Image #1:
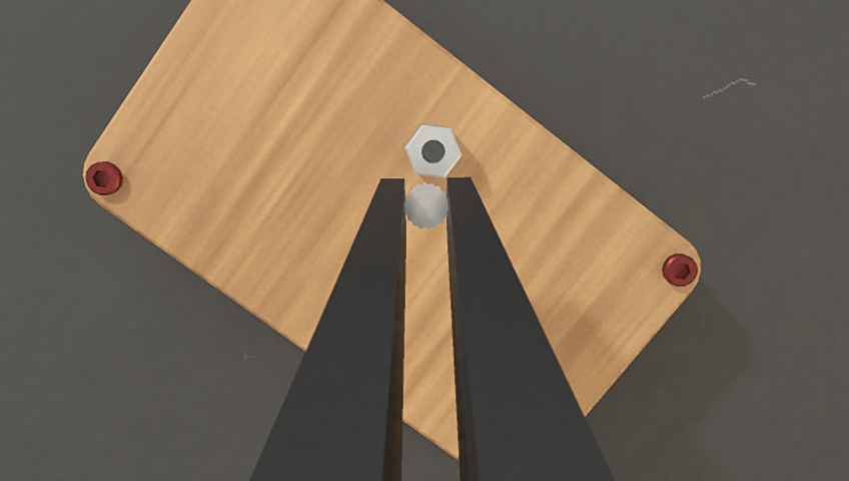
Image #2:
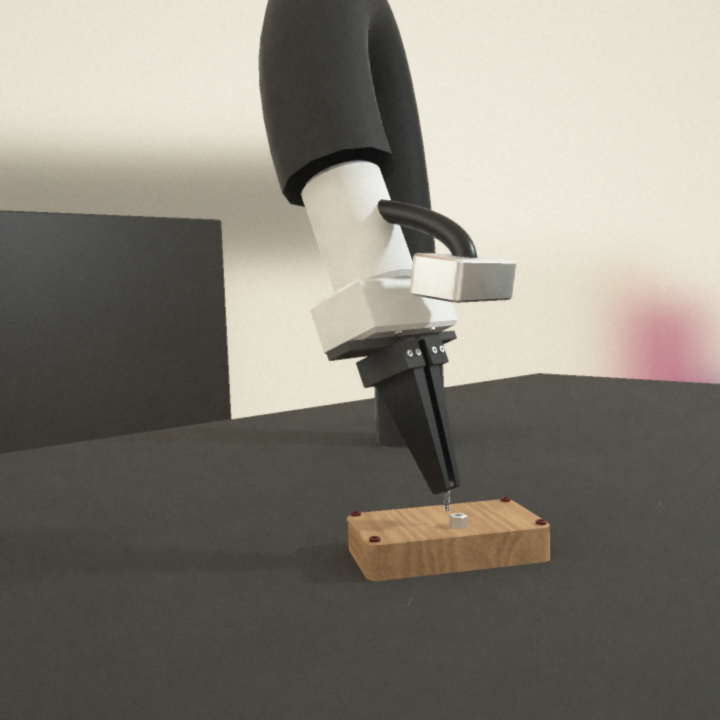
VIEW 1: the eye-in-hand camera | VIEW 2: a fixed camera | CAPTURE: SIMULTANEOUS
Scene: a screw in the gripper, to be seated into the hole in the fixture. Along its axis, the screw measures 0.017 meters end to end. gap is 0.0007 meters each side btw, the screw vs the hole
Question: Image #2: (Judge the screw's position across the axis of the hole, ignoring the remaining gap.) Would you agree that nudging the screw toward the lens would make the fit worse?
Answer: No
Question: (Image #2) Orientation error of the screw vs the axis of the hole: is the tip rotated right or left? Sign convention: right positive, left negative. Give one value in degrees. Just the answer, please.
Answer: -2.5
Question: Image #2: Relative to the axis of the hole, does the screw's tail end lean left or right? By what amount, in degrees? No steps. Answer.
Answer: 2.5° right
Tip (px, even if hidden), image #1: (426, 199)
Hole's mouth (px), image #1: (433, 151)
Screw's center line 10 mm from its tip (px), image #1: (426, 203)
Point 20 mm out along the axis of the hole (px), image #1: (435, 157)
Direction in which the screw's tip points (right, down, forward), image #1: [0.00, -0.12, 0.99]
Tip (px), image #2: (446, 510)
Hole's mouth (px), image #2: (457, 515)
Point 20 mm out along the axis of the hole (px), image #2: (456, 481)
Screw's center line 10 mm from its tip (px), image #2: (447, 493)
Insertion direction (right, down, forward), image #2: [0.04, 1.00, 0.08]
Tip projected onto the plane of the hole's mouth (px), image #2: (446, 512)
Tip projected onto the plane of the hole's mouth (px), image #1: (426, 199)
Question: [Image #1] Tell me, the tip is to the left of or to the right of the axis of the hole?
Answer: Left
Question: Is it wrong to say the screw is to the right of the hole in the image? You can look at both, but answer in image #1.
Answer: Yes
